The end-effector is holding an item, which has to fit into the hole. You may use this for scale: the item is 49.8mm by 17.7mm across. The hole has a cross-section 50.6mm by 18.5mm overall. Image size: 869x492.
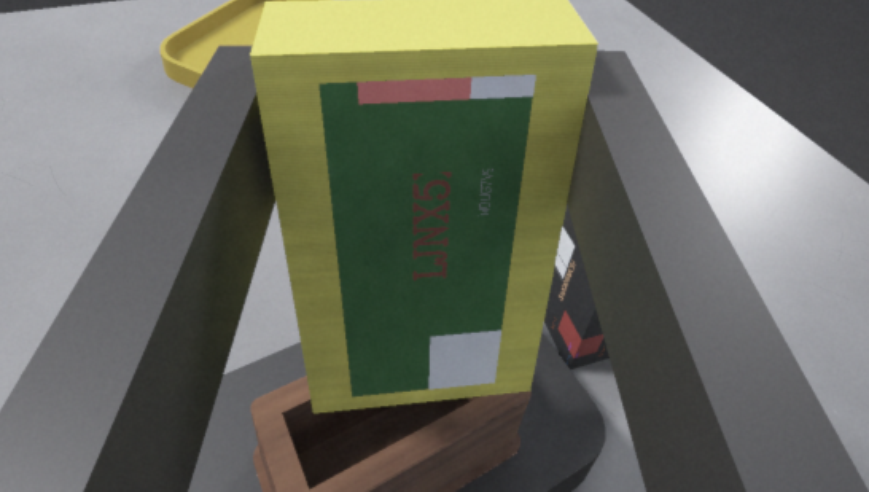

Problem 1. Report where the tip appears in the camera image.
(420, 366)
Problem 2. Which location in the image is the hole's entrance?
(395, 398)
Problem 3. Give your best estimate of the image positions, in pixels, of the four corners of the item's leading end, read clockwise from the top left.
(317, 343), (513, 325), (530, 391), (313, 413)
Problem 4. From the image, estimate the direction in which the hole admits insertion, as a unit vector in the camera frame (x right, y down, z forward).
[-0.09, 0.78, 0.62]
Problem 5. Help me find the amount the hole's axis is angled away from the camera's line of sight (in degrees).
26
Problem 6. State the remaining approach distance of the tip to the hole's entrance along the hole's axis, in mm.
9.6 mm
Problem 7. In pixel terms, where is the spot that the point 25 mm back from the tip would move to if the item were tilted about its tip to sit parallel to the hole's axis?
(428, 306)
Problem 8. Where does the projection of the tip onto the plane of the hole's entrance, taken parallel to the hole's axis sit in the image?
(417, 386)
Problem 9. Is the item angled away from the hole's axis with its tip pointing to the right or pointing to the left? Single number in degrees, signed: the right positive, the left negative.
+4
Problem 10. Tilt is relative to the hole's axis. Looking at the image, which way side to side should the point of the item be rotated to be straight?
Left
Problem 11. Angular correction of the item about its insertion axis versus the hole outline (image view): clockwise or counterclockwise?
counterclockwise
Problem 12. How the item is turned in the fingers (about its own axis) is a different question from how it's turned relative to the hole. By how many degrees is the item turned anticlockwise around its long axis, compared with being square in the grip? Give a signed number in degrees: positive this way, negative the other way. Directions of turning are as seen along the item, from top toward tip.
+6
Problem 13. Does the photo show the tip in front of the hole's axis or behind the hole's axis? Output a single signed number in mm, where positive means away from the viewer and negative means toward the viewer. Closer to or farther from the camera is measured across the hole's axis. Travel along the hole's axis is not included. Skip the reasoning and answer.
+3.7
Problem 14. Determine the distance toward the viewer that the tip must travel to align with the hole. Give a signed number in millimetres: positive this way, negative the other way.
+3.7
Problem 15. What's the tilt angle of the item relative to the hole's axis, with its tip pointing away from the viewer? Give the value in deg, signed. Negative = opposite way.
-4
